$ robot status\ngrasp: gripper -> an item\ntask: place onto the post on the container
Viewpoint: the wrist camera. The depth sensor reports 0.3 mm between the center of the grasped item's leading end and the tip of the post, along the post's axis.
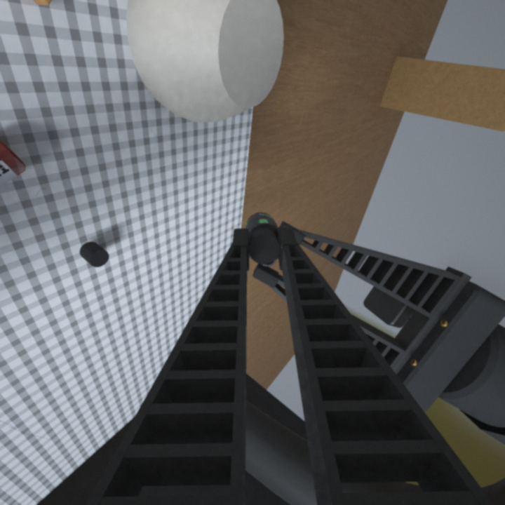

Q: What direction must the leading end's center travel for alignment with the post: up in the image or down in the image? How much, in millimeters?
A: down, 10 mm

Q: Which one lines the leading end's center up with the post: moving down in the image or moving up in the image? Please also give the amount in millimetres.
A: down, 10 mm

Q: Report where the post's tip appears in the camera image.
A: [267, 257]

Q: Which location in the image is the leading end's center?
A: [262, 242]

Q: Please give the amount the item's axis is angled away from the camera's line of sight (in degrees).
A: 13°

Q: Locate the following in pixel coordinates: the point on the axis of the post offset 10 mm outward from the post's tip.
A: [268, 262]

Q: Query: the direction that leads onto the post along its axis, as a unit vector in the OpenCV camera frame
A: [-0.01, -0.23, 0.97]

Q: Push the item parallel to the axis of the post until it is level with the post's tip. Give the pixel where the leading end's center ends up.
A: [262, 242]

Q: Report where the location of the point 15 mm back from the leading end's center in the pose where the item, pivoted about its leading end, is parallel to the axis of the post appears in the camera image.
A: [264, 247]

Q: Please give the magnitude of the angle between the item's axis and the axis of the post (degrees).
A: 1°
